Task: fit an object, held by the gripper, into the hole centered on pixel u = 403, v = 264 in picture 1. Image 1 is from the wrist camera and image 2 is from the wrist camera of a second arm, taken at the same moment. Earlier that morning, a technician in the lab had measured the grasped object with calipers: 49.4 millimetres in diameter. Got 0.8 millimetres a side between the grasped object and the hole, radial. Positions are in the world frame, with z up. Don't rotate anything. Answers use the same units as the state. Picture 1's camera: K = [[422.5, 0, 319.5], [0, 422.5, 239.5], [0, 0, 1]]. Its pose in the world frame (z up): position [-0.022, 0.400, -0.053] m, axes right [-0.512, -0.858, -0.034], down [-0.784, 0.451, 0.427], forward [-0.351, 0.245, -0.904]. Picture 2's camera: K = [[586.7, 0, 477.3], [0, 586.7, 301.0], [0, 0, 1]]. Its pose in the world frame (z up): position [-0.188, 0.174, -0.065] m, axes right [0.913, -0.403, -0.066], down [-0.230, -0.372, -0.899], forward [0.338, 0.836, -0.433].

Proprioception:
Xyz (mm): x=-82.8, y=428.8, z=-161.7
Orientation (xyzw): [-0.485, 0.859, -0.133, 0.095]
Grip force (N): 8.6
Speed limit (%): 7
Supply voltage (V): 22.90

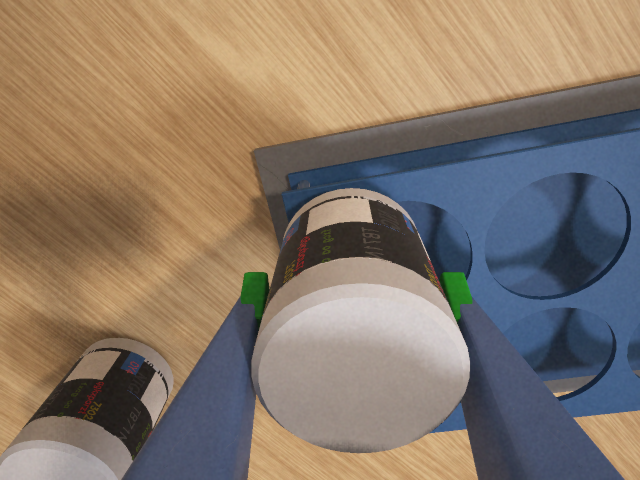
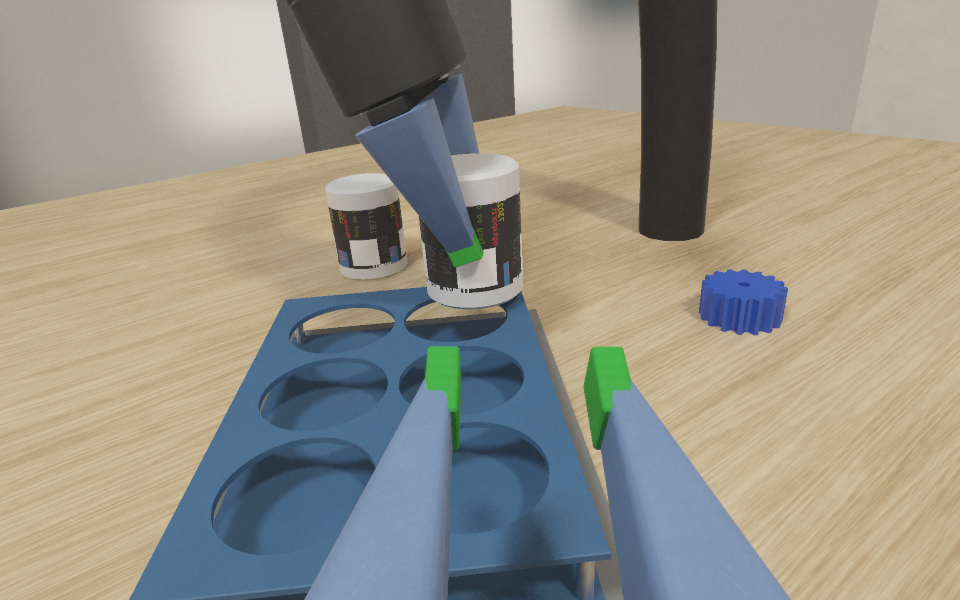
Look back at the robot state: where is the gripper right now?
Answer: x=-82.8, y=428.8, z=-161.7
